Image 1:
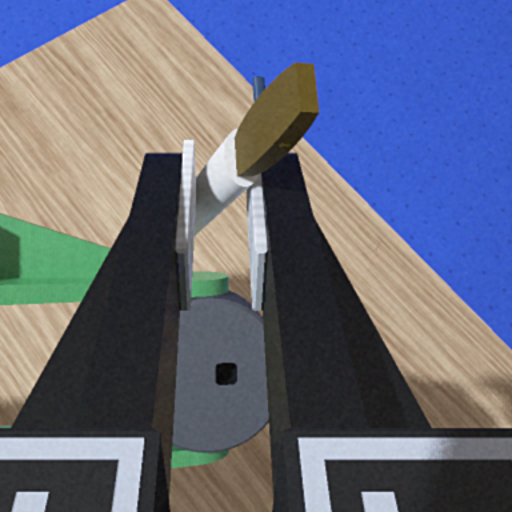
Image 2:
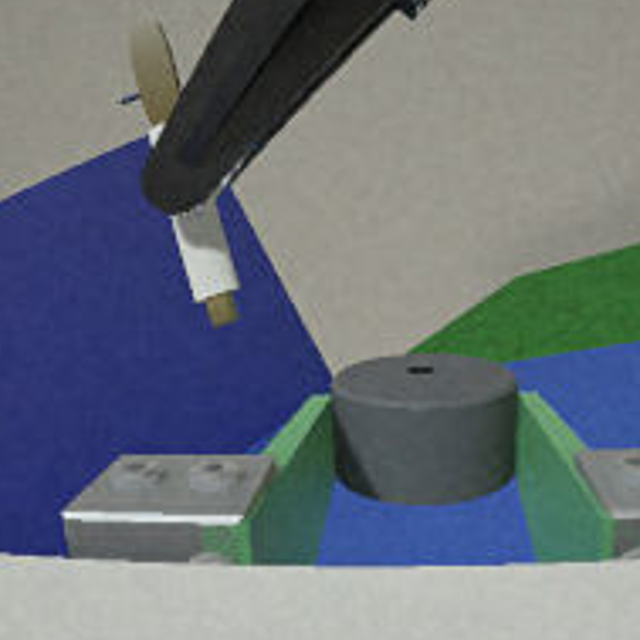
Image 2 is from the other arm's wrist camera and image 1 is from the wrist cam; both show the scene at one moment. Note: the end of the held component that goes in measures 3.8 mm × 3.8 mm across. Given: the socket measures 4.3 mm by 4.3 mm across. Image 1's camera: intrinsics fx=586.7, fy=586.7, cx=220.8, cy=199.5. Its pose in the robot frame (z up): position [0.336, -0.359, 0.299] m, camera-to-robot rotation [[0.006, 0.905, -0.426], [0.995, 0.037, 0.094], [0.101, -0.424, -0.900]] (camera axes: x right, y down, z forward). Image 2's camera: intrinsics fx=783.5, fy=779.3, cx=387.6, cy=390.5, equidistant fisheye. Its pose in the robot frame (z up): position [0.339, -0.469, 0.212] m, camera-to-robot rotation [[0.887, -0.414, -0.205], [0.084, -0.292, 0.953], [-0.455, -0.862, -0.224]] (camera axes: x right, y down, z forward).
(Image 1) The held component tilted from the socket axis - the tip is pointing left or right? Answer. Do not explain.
left

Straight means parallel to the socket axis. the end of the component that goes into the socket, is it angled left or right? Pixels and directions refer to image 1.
left

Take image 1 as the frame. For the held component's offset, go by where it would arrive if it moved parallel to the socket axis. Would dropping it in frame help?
Yes

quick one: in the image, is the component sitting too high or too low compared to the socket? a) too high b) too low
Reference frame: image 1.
a

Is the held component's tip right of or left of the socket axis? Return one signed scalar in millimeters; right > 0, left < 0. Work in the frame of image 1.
-8.5

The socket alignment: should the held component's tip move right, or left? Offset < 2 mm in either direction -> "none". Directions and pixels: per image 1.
right

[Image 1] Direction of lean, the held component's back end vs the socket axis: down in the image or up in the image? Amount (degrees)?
up, 16 degrees

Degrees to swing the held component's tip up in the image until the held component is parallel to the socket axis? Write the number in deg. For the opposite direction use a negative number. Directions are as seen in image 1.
16
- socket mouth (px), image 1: (226, 373)
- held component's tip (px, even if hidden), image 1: (182, 221)
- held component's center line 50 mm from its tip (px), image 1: (298, 97)
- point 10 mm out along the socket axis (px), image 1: (232, 391)
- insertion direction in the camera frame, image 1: [-0.09, -0.01, 1.00]
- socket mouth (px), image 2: (421, 370)
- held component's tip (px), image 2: (226, 323)
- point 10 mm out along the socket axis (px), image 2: (420, 310)
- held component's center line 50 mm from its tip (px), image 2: (146, 35)
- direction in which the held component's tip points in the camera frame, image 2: [0.29, 0.95, 0.08]
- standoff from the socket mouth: 10.3 mm
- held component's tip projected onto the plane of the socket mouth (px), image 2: (231, 387)
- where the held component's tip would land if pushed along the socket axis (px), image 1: (181, 219)

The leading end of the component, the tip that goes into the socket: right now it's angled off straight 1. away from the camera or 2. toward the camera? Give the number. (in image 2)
2

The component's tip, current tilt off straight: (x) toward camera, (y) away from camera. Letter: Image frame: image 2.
x

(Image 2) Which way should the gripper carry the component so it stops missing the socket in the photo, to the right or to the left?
It should carry it to the right.

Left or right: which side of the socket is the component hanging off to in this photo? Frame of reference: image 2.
left
